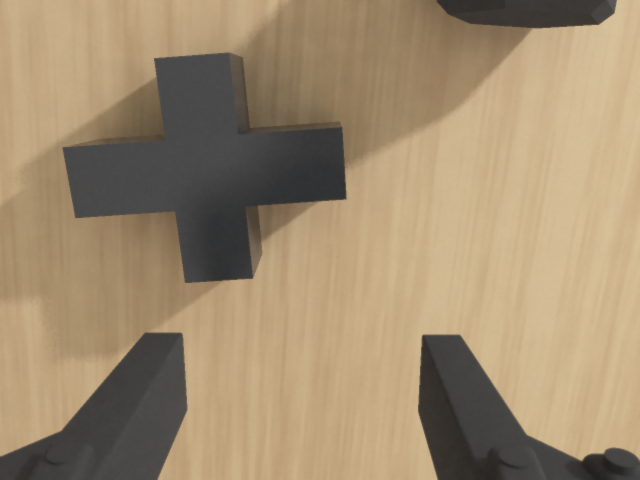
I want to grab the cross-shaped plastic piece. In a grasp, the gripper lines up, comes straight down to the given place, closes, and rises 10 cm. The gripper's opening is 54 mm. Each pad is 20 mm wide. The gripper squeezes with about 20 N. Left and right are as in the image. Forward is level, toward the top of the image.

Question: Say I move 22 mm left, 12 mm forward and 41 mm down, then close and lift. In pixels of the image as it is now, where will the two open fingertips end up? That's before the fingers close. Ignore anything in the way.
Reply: (139, 267) and (322, 268)

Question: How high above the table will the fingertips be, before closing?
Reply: 18 mm

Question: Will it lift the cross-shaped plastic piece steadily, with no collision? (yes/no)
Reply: yes
